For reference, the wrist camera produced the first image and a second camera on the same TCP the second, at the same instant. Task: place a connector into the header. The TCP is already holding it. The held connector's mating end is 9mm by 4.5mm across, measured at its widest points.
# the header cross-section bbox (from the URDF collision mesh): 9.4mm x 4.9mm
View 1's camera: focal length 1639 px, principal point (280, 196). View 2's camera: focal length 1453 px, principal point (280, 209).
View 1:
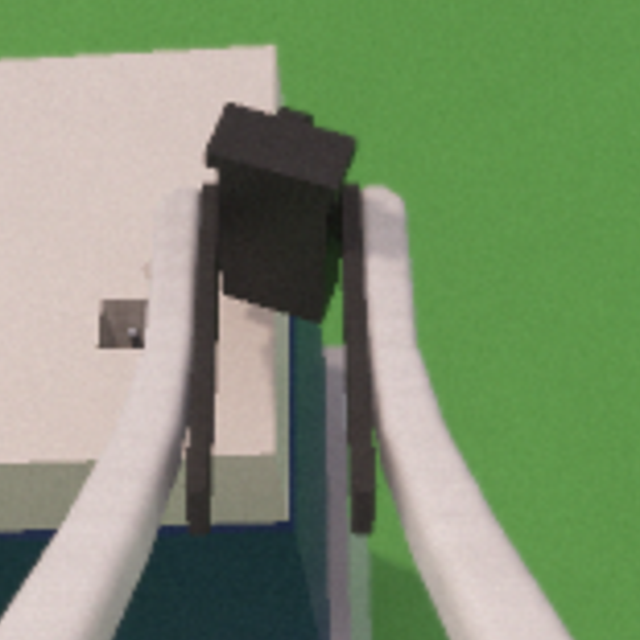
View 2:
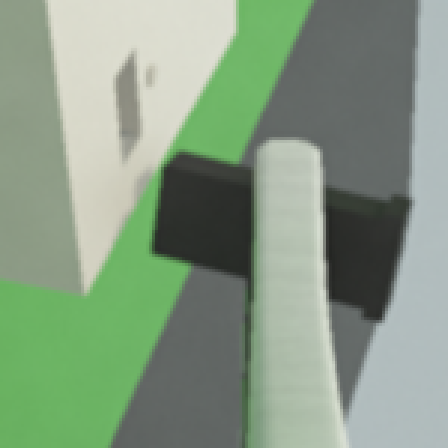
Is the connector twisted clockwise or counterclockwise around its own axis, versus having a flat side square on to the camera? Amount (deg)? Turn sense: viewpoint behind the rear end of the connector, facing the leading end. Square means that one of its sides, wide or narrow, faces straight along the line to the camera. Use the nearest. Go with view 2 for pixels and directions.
23.6° counterclockwise
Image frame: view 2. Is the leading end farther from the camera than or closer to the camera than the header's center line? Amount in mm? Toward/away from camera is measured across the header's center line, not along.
8.6 mm farther
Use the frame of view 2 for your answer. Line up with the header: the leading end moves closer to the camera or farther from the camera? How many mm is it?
8.6 mm closer
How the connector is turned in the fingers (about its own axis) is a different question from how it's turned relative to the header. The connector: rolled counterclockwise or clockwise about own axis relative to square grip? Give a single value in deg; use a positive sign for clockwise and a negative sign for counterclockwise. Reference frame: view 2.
18.9
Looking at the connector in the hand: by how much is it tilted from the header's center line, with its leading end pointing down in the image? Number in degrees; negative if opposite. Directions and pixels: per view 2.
-3.9
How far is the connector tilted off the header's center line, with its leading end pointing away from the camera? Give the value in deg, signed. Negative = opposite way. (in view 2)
-3.2
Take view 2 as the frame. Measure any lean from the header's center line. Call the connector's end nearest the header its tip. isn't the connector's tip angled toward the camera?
yes
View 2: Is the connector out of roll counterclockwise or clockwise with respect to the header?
clockwise
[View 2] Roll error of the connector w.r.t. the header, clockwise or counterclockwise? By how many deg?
18.9° clockwise
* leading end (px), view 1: (280, 290)
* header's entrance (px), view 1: (152, 322)
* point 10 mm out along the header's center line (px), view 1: (133, 265)
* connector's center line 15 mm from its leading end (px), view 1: (280, 198)
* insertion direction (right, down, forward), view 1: [0.09, 0.54, 0.84]
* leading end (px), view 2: (162, 201)
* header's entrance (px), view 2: (129, 107)
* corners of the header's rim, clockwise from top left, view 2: (135, 47), (142, 134), (123, 167), (114, 78)
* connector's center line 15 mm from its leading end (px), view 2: (318, 240)
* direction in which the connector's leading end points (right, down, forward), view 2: [-0.96, -0.24, 0.16]
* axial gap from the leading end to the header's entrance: 1.8 mm
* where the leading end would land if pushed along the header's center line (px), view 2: (144, 198)
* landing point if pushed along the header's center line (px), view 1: (282, 300)
